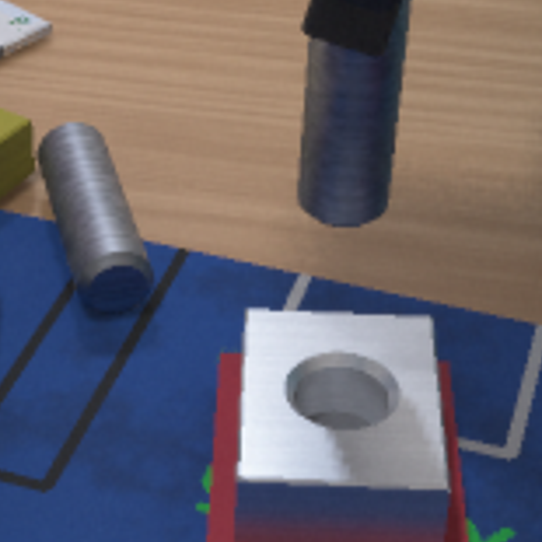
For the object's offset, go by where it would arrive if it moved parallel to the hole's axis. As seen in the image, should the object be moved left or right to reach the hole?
Right

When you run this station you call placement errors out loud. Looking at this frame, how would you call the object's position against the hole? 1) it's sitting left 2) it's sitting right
1

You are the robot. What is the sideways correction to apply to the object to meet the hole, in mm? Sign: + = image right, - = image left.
+2 mm

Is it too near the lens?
No

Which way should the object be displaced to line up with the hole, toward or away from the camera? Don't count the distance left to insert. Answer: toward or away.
toward
